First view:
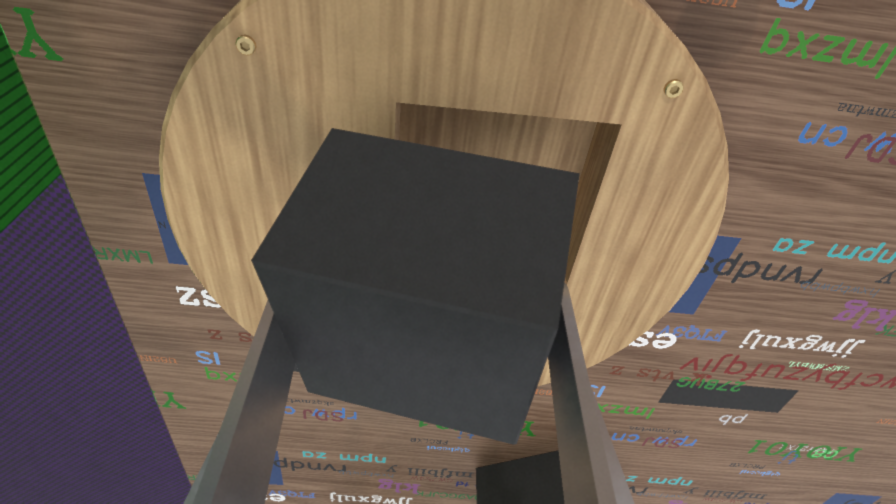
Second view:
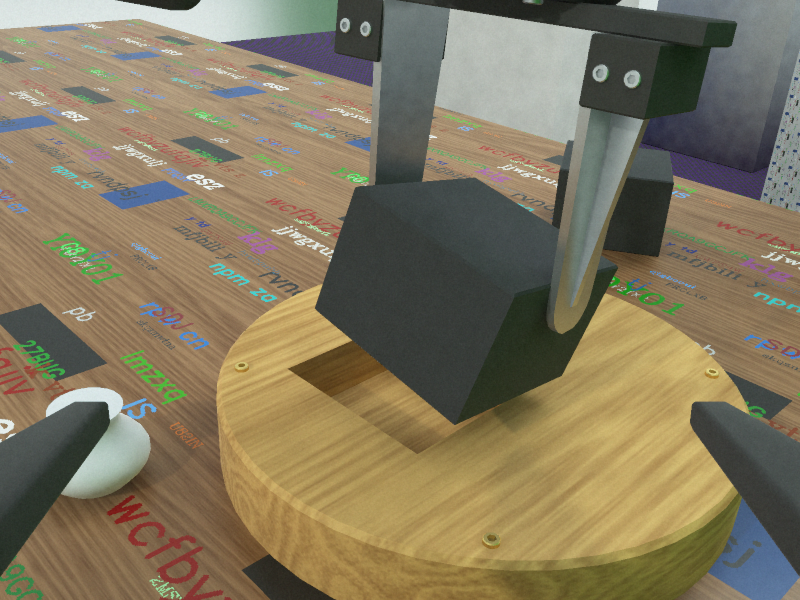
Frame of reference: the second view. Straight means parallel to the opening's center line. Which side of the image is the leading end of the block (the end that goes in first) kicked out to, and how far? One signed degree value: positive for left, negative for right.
16°
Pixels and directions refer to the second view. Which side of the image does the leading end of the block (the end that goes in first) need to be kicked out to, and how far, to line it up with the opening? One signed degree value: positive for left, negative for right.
-16°
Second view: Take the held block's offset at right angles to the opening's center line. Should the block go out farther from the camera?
Yes
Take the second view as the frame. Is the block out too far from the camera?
No
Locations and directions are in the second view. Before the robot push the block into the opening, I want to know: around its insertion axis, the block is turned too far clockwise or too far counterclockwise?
Too far counterclockwise
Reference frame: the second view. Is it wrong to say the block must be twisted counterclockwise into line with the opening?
Yes
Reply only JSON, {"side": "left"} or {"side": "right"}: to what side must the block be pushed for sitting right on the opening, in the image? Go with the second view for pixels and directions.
{"side": "left"}
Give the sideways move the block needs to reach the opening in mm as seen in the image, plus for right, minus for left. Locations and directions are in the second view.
-7.8 mm
